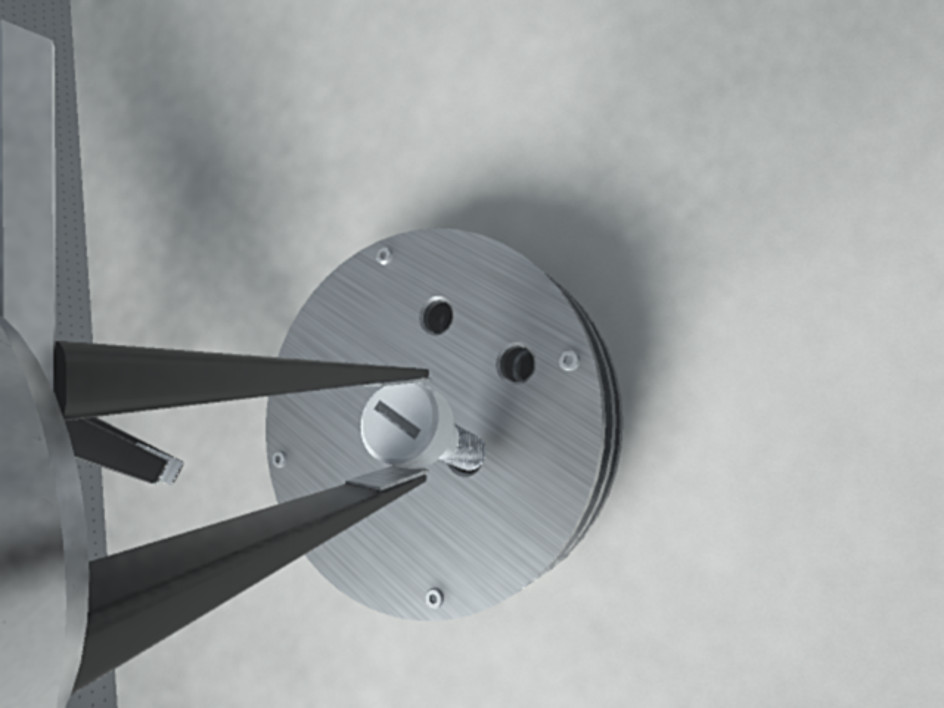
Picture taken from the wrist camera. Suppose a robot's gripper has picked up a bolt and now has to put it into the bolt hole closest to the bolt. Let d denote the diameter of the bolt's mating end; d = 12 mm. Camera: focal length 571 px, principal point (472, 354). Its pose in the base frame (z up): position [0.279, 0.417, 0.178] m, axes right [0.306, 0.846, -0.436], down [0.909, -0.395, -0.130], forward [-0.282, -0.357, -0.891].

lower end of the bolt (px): (470, 452)
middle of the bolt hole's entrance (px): (464, 455)
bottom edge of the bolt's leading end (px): (470, 469)
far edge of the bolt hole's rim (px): (448, 456)
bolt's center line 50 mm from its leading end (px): (401, 421)
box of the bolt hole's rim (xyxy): [448, 437, 481, 474]
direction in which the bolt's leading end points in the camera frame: [0.36, 0.31, 0.88]
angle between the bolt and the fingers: 21°
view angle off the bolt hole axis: 27°
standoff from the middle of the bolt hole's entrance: 7.8 mm
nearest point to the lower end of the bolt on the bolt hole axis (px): (454, 456)
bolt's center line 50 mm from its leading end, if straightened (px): (387, 457)
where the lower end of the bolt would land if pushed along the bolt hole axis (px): (480, 451)
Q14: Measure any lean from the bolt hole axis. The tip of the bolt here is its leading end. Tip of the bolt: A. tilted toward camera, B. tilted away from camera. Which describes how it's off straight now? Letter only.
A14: B
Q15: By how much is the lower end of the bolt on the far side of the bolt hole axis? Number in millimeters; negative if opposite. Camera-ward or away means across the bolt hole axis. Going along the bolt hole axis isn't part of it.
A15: -6.4
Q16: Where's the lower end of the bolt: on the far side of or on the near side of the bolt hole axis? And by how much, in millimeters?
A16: near side, 6.4 mm
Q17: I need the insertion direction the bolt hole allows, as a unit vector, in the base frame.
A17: [0.00, 0.00, -1.00]
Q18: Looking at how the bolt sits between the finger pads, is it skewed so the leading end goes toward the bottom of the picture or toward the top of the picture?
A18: down
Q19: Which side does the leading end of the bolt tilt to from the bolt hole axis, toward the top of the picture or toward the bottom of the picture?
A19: down
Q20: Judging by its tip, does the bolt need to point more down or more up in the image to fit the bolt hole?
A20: up
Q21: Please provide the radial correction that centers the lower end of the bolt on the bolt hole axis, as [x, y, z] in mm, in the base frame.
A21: [-0.9, -6.4, 0.0]
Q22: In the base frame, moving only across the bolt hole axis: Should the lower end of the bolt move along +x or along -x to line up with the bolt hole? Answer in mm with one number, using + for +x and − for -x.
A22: -0.9
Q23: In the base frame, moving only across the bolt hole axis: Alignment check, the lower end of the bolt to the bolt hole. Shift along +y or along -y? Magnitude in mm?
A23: -y, 6.4 mm
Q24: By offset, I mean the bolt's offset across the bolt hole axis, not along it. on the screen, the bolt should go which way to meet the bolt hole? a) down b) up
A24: a
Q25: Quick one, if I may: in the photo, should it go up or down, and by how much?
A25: Down, 0.9 mm
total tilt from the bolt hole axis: 11°
